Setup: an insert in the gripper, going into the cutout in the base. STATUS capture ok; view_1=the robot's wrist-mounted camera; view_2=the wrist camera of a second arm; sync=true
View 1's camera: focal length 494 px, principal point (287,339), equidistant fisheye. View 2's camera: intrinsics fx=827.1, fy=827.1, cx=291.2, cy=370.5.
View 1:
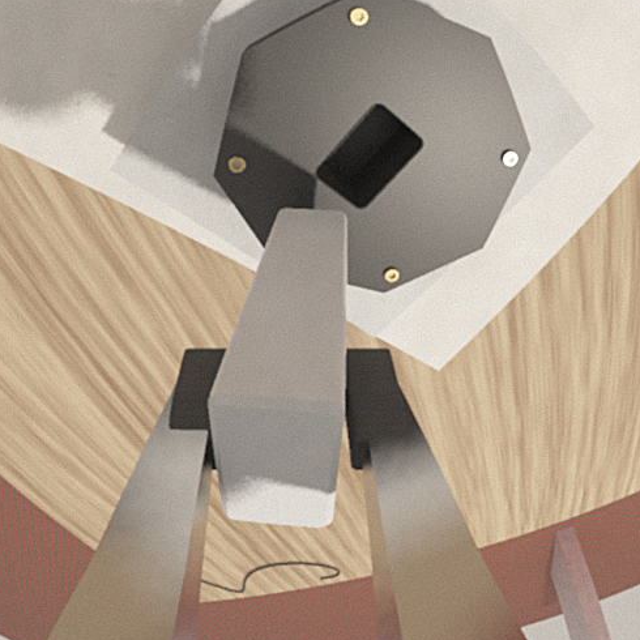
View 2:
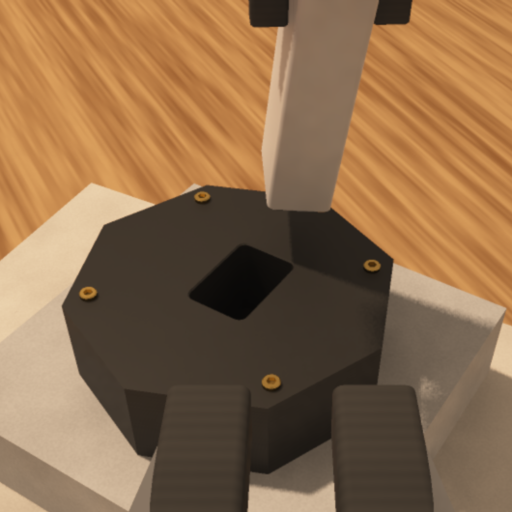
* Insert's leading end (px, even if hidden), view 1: (311,255)
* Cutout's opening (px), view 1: (369,158)
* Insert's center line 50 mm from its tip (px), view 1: (294,355)
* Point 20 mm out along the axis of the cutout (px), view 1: (381,181)
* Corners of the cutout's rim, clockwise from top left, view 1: (377,101), (425,143), (361,211), (312,174)
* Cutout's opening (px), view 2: (242,279)
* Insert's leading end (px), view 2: (294,181)
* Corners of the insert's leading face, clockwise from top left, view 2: (264,151), (316,154), (326,212), (270,209)
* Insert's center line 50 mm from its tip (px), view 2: (322,27)
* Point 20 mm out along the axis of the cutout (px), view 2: (240,225)
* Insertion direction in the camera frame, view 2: [-0.01, 0.67, 0.74]
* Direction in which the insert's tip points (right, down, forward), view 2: [-0.14, 0.60, 0.79]
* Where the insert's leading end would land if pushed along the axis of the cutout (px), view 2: (293,226)
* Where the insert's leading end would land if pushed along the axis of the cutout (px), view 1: (308,229)
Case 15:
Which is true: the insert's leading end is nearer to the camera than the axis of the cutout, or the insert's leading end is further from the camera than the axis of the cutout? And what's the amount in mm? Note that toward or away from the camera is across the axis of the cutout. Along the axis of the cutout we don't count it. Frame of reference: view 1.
Further, 18.3 mm
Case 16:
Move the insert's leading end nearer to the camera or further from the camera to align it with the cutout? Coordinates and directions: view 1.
Nearer
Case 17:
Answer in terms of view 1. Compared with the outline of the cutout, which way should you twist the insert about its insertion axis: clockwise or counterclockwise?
Twist it clockwise.
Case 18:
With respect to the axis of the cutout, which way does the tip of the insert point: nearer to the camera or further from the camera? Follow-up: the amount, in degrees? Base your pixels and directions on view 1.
Further, 7 deg
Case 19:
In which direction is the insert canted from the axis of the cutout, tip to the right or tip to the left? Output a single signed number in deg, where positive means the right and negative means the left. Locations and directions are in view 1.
5
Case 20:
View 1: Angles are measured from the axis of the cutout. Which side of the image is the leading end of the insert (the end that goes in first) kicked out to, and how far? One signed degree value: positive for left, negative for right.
-5°
